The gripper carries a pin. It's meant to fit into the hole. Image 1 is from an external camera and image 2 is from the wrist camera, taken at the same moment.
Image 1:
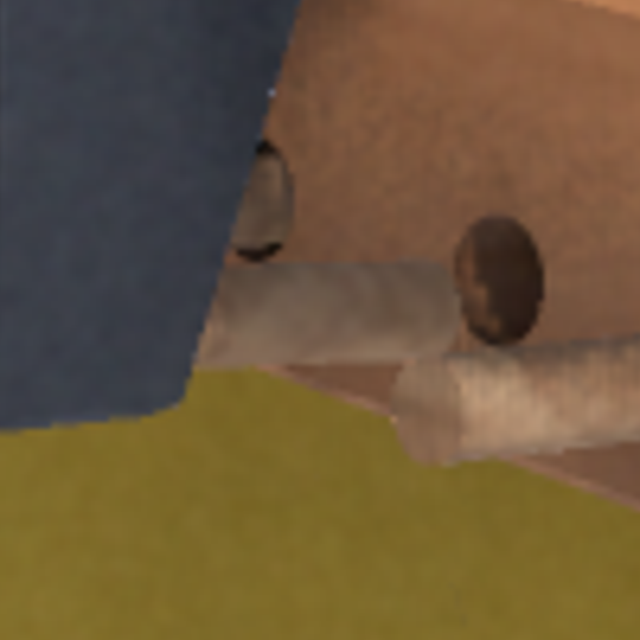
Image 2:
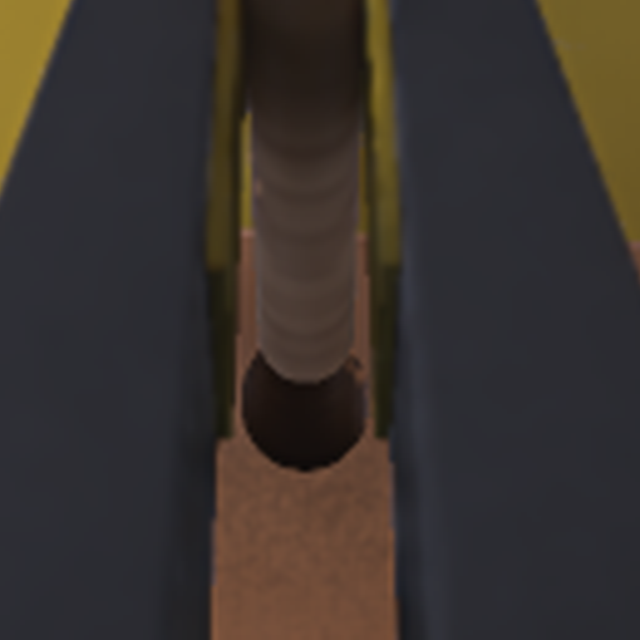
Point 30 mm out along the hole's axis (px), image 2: (305, 53)

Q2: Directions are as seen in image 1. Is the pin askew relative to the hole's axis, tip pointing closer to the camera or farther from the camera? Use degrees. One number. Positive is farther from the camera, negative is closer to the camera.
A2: +1
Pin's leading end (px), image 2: (306, 329)
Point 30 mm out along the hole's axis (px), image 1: (42, 322)
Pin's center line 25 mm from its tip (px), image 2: (304, 58)
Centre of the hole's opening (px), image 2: (305, 398)
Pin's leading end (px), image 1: (427, 309)

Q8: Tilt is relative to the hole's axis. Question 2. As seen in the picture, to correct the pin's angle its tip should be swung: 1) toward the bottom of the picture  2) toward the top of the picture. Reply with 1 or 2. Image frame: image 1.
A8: 2
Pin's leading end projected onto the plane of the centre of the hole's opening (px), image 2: (305, 374)

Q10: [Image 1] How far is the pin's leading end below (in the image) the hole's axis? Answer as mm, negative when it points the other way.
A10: +1.1

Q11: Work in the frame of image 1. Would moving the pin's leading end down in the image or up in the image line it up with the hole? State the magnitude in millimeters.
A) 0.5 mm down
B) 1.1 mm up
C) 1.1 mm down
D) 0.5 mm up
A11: B
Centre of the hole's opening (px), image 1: (498, 280)
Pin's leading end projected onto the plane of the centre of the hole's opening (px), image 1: (495, 303)
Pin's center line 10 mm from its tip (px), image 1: (281, 314)
